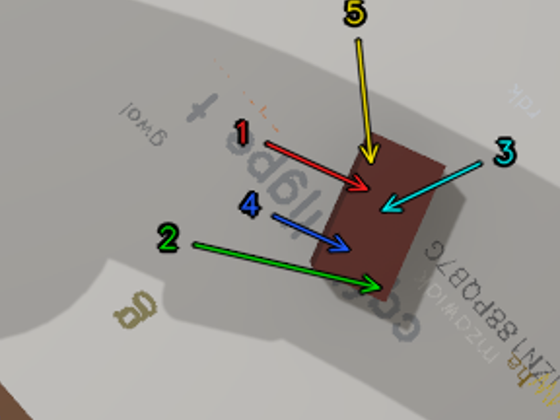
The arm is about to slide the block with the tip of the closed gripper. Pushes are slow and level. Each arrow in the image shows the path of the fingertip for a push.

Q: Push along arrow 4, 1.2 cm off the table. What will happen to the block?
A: It slides, and turns counterclockwise by about 25° (seen from above).

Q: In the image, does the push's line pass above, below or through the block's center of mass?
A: Below it

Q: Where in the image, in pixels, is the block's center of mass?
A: [376, 214]
